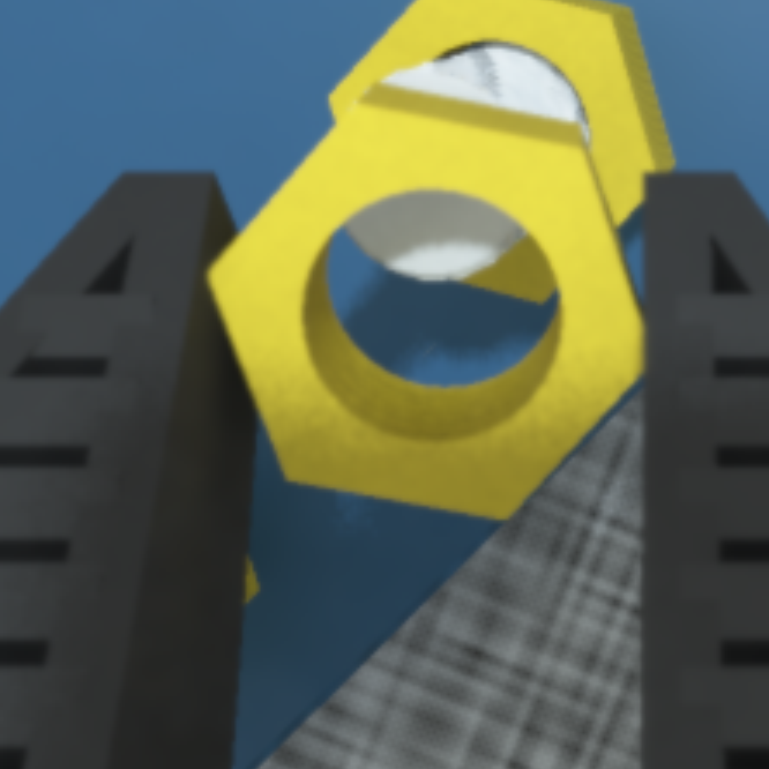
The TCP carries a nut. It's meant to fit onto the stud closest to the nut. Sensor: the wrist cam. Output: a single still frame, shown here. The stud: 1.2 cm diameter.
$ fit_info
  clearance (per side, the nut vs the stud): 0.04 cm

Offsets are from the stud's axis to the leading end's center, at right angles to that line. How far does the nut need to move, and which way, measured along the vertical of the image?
5.0 mm toward the top

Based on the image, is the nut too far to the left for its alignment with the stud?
No

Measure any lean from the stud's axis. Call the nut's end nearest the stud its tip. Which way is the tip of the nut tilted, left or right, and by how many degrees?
Left, 10 degrees

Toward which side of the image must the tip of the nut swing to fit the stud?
Right

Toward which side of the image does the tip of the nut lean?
Left
